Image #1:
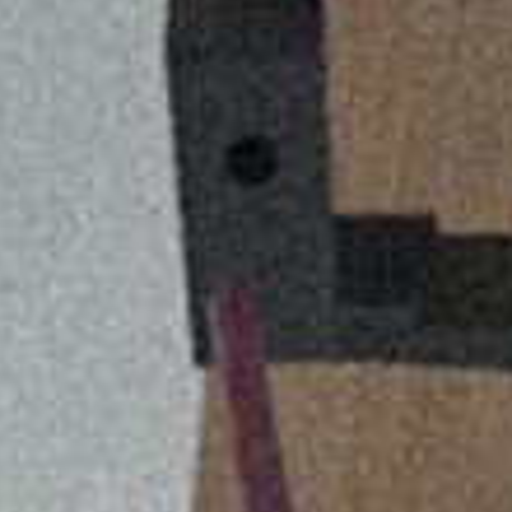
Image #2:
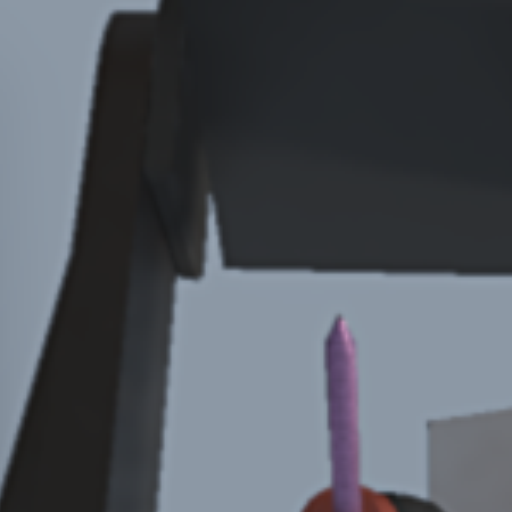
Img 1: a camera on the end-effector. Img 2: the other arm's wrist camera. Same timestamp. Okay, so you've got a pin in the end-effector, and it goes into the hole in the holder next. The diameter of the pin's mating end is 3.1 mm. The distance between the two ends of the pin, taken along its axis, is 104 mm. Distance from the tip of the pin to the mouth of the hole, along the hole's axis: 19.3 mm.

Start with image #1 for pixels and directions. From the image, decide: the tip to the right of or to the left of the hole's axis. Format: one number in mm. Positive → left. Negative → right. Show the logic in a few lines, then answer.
Tip at (226, 277), hole at (252, 161)
Gap along the axis ≈ 19.3 mm
Pushed straight in, it lands at (231, 159)
Its miss has a component of 20.8 px left
Scale that way ≈ 13.23 px/mm
Offset = 20.8 / 13.23 = 1.6 mm
Final answer: 1.6

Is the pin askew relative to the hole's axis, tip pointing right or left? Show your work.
Tip at (226, 277)
20 mm back along its center line: (251, 426)
If it were straight, that would be at (220, 426)
The difference has a component of 31.0 px right
At about 16.11 px/mm, that's 31.0 / 16.11 = 1.9 mm
Its rear end leans asin(1.9 / 20) = 5° that way, so its tip points left
Final answer: left

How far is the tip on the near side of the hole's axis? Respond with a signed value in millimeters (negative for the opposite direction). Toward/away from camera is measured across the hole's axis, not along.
0.1
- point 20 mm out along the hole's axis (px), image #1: (249, 284)
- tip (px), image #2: (339, 316)
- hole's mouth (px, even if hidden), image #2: (336, 215)
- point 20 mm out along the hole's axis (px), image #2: (341, 335)
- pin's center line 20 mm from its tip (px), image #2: (343, 430)
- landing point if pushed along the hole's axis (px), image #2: (334, 199)
